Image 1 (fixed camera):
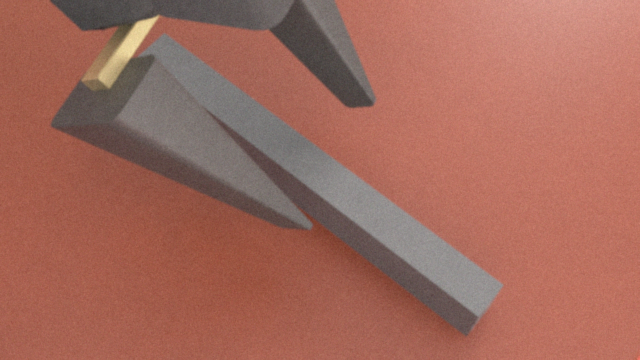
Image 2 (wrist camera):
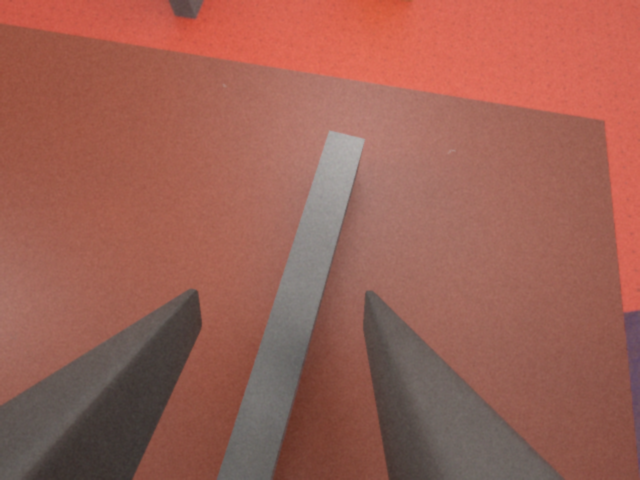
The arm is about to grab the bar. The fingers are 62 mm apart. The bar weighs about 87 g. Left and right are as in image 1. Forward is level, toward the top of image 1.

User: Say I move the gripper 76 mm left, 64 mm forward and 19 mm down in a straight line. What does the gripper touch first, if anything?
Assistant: Nothing
